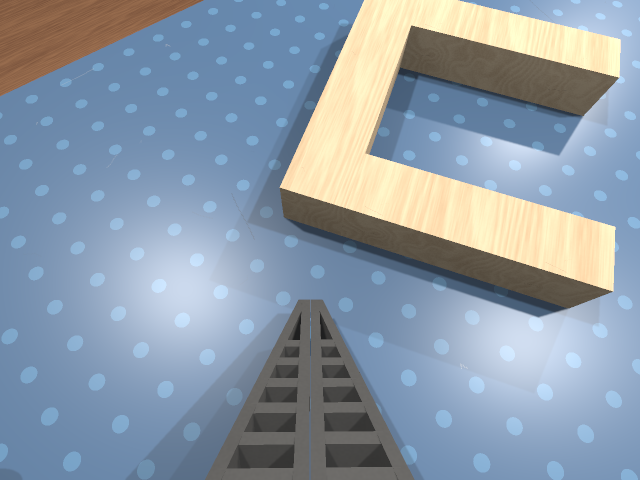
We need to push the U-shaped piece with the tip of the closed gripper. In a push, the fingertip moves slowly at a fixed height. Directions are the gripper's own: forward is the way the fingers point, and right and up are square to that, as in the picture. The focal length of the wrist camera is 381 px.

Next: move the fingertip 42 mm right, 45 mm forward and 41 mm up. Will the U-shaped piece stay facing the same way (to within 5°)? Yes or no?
Yes
